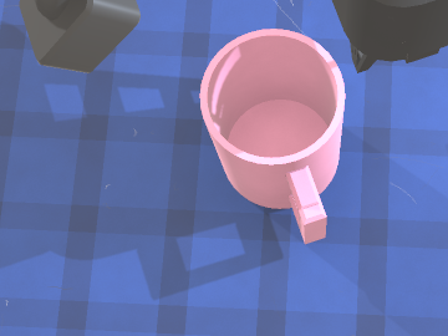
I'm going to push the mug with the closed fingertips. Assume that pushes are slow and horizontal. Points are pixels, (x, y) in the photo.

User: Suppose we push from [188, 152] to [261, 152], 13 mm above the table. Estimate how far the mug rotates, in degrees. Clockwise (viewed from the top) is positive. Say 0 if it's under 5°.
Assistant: 0
